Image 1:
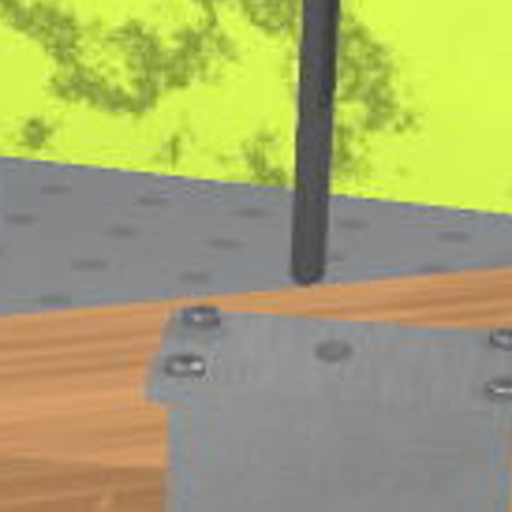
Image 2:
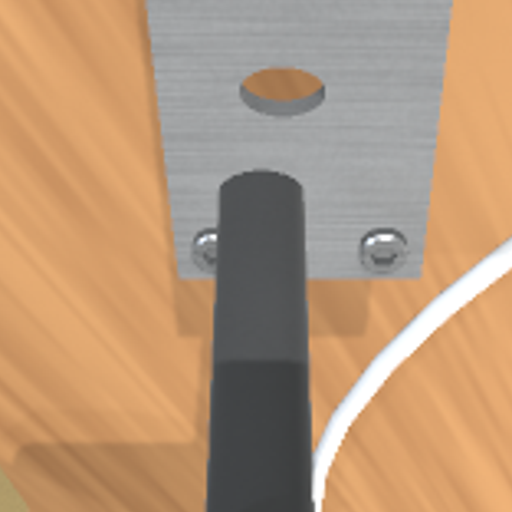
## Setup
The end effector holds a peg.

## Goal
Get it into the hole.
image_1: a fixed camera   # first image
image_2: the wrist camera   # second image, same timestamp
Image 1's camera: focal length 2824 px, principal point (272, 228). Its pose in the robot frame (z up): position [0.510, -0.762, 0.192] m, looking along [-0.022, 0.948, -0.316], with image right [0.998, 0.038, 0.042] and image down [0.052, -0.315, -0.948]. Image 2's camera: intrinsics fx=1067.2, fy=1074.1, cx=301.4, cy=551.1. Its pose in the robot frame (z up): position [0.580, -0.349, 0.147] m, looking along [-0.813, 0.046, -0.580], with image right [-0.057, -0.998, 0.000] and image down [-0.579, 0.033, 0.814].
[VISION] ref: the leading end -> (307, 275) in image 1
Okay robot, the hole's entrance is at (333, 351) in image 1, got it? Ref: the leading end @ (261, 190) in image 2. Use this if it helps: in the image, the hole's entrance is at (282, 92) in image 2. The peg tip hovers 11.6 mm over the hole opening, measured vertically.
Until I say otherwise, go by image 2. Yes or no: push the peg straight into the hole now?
No. Shift the peg 2.1 mm right and 4.9 mm toward the camera. Then slide it straight in.
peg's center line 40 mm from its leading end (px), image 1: (319, 32)
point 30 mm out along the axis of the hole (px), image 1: (342, 171)
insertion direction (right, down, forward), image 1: [-0.04, 0.95, 0.32]
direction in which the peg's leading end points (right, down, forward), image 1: [-0.04, 0.94, 0.33]
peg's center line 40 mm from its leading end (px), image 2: (260, 460)
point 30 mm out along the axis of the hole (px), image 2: (279, 263)
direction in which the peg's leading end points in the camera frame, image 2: [-0.02, -0.81, 0.58]
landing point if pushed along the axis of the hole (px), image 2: (263, 129)
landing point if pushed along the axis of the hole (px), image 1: (304, 344)
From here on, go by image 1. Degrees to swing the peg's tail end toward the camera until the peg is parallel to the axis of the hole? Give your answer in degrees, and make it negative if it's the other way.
-1.1
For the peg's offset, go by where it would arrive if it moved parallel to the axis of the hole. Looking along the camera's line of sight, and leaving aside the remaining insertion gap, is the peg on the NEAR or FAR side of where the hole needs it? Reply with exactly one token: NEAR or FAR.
FAR
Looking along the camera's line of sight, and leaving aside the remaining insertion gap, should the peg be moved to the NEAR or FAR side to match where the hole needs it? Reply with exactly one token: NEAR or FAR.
NEAR
